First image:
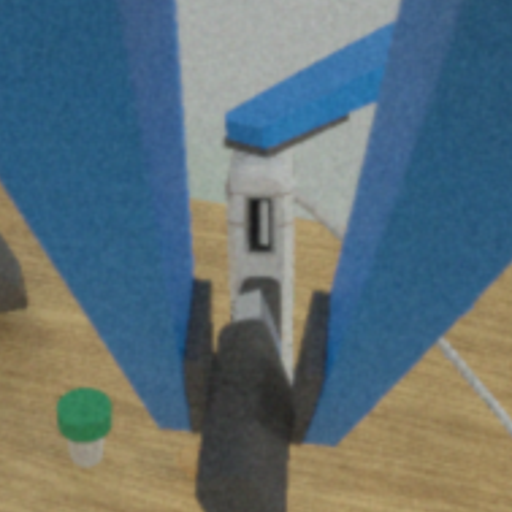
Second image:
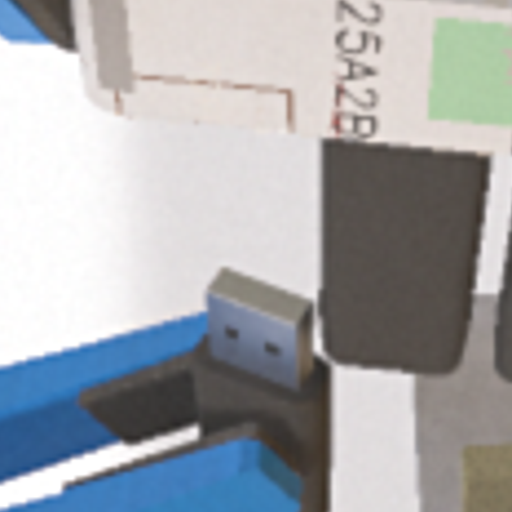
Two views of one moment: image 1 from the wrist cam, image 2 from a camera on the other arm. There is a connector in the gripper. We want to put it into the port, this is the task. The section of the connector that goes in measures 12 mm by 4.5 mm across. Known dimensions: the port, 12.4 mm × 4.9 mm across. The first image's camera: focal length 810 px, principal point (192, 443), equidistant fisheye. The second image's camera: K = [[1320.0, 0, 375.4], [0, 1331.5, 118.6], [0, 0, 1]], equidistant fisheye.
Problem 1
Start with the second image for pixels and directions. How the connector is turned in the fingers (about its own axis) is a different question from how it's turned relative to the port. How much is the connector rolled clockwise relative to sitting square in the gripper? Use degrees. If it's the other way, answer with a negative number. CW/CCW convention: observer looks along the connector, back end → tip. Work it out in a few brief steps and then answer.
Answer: Across its tip, its midline runs from (213, 277) to (306, 313)
Square in the fingers, that would run from (207, 292) to (312, 297)
So it's rolled about 24° anticlockwise
Answer: -24
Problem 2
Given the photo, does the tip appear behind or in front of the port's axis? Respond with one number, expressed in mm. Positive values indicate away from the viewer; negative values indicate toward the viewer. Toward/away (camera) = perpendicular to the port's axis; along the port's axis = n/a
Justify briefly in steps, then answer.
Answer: The second image: tip at (259, 294), port at (209, 93)
The first image: tip at (259, 320), port at (260, 225)
Let g be the gap along the axis, d the offset away from the second image's camera, and s the offset to the right in the second image
s ≈ 4.3 mm
In the second image it looks 22.9 mm out along the axis: 0.77 g - 0.64 d + 0.01 s = 22.9
In the first image it looks 1.7 mm across the axis (right is positive): -0.99 d - 0.1 s = 1.7
Solving: g = 27.9 mm, d = -2.2 mm
Answer: -2.2
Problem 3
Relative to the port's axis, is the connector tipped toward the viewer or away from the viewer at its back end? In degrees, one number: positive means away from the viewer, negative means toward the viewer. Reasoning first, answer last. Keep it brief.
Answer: Tip at (259, 294)
20 mm back along its center line: (263, 401)
If it were straight, that would be at (263, 401)
The difference has a component of 0.0 px away from the viewer
At about 6.42 px/mm, that's 0.0 / 6.42 = 0.0 mm
Its back end leans asin(0.0 / 20) = 0° that way
Answer: 0
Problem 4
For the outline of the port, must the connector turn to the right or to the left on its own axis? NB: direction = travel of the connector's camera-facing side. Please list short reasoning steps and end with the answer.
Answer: Across its tip, its midline runs from (213, 277) to (306, 313)
Matched to the port, that would run from (207, 288) to (311, 300)
So it's rolled about 18° to the left
Answer: Right
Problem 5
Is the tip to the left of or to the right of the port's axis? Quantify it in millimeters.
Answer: Right, 4.3 mm
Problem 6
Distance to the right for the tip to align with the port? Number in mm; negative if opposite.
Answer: -4.3
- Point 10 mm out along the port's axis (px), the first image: (257, 248)
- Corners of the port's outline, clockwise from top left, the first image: (247, 197), (272, 197), (272, 252), (248, 251)
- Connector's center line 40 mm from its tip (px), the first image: (243, 481)
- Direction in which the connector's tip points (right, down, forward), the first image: [0.12, -0.67, 0.73]
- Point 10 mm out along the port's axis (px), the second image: (213, 167)
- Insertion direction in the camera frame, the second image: [0.04, -0.76, -0.65]
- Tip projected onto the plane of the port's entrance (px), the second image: (253, 106)
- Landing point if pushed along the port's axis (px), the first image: (266, 245)
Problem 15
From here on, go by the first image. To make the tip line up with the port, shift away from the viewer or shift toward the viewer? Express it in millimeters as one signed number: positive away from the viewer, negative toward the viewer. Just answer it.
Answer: -4.5
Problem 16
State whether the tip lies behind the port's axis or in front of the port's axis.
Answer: Behind
